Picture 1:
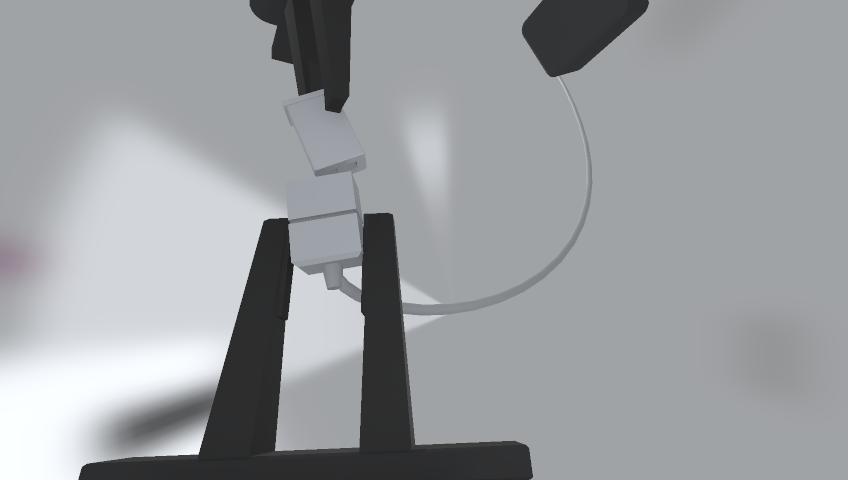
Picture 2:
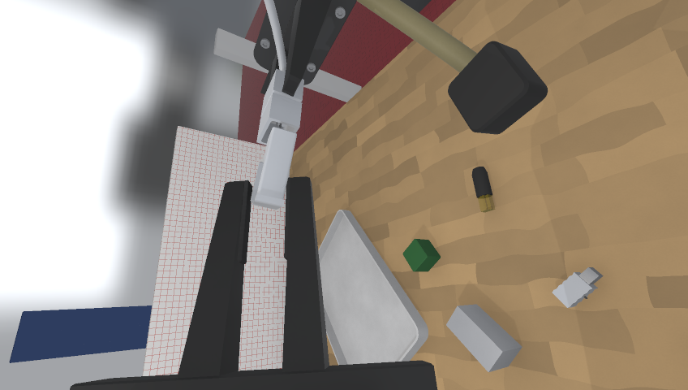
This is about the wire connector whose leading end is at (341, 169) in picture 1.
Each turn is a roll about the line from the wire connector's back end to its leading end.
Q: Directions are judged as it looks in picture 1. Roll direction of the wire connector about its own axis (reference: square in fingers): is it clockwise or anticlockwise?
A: Anticlockwise
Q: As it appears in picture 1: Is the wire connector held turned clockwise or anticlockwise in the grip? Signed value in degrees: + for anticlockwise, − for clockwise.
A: 22.3
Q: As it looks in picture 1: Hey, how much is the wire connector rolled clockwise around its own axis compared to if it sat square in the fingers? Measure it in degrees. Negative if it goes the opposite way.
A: -22.3
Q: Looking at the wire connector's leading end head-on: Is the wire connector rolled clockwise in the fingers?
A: No
